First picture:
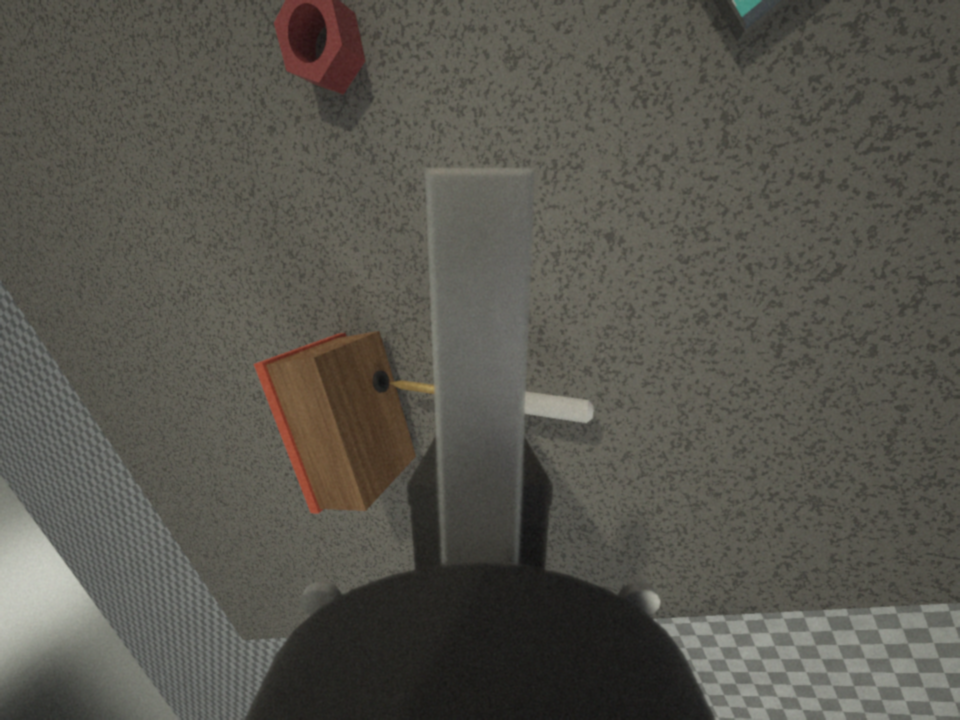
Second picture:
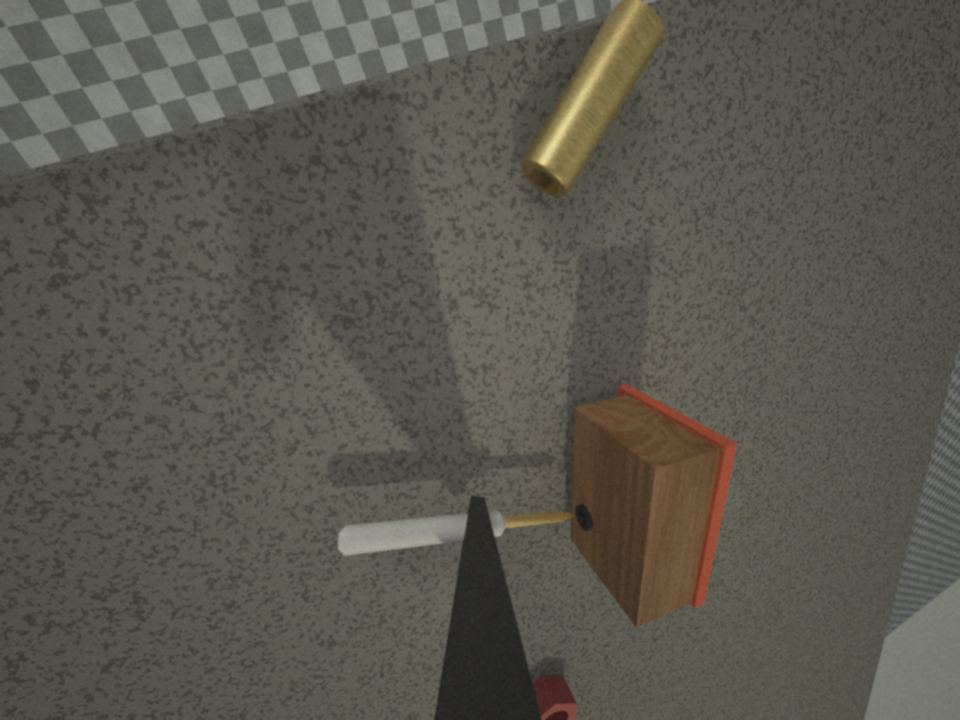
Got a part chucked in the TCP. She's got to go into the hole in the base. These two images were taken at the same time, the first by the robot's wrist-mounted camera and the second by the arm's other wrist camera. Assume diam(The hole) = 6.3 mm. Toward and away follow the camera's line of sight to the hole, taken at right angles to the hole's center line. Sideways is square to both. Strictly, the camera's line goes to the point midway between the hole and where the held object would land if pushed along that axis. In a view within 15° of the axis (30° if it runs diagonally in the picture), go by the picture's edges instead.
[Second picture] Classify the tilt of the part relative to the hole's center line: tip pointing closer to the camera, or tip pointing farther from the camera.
farther
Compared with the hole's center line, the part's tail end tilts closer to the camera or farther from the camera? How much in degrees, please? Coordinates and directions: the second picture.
closer, 10 deg
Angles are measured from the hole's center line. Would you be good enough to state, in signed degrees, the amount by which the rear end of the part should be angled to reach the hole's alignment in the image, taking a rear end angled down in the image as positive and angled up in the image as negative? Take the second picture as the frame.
+9°
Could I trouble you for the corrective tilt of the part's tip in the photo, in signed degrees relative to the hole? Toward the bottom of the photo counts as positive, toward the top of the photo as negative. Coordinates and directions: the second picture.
-9°
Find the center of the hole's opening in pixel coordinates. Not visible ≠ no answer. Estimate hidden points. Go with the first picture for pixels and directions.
(382, 381)
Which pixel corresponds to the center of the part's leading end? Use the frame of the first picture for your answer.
(390, 383)
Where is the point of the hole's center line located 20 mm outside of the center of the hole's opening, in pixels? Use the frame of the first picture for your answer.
(422, 377)
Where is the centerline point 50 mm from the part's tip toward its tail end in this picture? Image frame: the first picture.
(500, 398)
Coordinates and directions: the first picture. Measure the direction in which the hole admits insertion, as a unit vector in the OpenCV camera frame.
[-0.92, 0.11, 0.38]
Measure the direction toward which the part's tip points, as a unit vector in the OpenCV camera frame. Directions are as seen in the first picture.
[-0.94, -0.11, 0.31]
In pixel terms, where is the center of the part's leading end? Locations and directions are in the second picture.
(574, 514)
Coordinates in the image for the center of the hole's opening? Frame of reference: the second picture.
(581, 518)
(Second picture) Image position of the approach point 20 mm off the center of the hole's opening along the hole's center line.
(535, 534)
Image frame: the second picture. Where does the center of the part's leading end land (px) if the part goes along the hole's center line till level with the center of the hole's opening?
(579, 512)
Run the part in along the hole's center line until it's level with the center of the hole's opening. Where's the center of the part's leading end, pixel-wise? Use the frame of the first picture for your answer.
(385, 383)
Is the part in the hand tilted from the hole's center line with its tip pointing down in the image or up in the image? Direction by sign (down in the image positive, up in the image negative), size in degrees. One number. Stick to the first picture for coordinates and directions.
-13
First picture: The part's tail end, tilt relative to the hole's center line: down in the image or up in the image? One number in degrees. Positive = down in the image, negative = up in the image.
13
